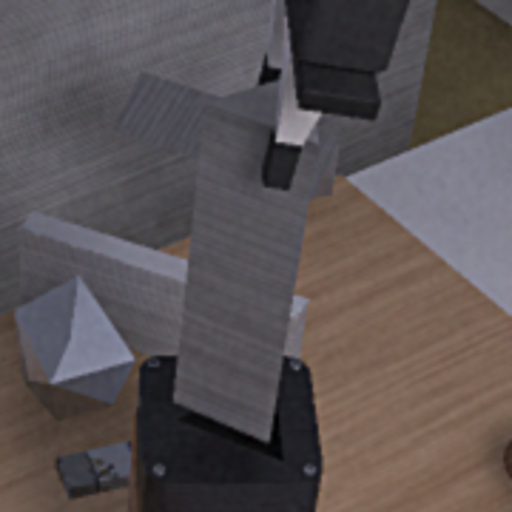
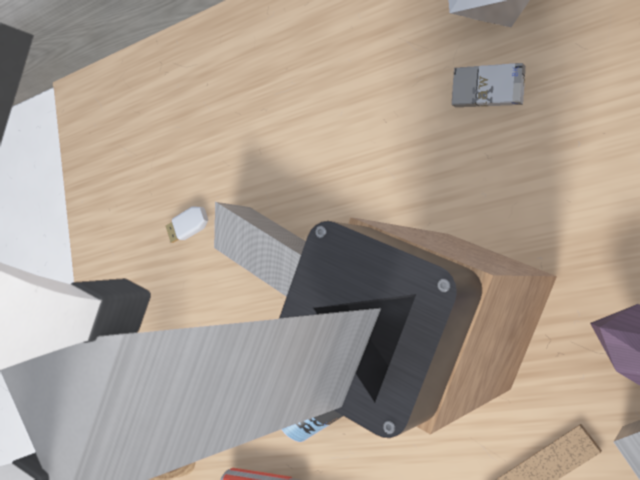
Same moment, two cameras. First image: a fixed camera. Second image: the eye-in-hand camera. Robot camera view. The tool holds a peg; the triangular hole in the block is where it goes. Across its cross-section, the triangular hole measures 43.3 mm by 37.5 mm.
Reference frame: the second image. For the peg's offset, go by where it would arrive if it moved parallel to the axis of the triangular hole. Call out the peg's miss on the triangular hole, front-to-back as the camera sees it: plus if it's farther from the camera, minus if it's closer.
+6.9 mm
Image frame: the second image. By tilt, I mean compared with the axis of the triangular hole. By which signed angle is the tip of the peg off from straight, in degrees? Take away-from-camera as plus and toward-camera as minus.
+2°
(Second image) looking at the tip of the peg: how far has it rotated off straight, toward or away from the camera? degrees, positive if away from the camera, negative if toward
+2°
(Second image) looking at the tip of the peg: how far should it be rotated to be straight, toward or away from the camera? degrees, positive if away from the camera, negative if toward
-2°
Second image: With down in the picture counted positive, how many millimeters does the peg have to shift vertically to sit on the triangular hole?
-1.5 mm
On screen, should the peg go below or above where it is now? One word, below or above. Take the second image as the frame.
above
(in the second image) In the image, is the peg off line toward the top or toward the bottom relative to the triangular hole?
Toward the bottom
